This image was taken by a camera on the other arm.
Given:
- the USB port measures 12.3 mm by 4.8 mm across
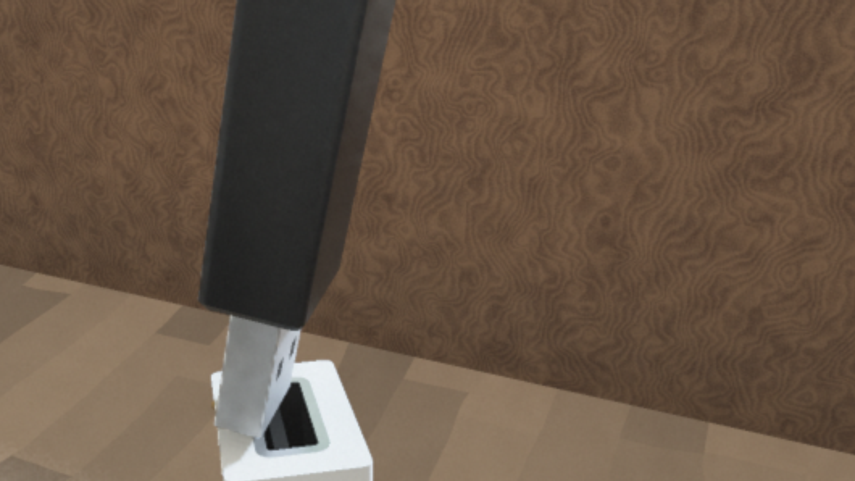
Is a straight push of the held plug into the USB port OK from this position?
No. Swing the held plug's back end 12.9° to the left, pivoting on its tip. Twist it 21.2° anticlockwise, as seen from its back end. Shift the held plug 3 mm to the right. Then slide it straight in.
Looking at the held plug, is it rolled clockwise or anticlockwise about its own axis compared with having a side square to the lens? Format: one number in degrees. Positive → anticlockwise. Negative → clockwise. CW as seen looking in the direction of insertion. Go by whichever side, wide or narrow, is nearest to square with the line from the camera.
-10.6
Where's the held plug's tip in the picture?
[253, 405]
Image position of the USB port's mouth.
[284, 414]
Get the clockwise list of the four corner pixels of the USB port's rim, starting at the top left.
[253, 386], [299, 381], [319, 445], [267, 451]
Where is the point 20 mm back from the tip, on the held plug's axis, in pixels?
[289, 200]
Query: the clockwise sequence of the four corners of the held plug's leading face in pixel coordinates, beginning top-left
[248, 375], [290, 386], [260, 440], [212, 427]
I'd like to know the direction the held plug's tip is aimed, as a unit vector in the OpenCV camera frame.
[-0.17, 0.87, 0.46]
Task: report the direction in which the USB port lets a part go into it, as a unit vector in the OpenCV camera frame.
[0.05, 0.86, 0.50]
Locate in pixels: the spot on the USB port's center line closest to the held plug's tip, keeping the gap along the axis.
[283, 404]
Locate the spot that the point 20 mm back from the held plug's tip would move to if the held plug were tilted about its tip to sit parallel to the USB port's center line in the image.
[236, 199]
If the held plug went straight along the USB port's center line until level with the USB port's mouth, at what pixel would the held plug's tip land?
[254, 415]
